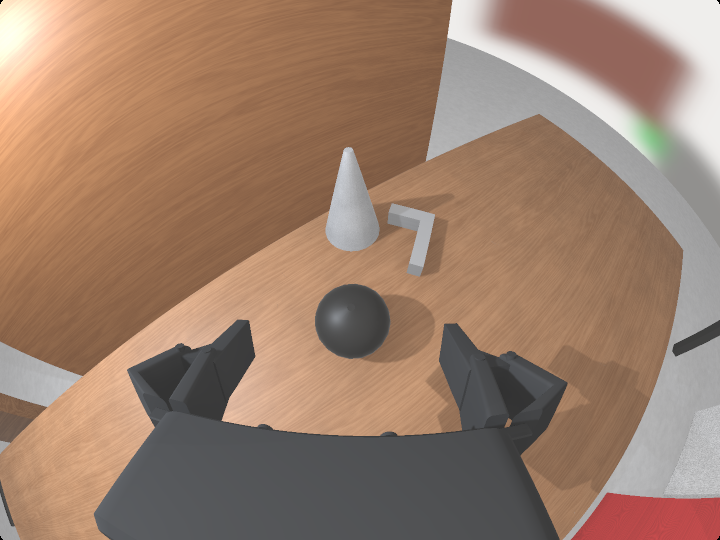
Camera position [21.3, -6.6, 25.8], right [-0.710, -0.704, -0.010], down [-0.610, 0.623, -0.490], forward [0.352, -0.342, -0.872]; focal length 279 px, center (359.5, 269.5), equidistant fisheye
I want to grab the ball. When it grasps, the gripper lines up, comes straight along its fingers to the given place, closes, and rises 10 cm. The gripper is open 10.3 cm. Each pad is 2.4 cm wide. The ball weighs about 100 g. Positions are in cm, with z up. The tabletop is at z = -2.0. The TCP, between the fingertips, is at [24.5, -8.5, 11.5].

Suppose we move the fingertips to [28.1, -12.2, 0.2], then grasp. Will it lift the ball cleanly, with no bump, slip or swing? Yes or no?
Yes
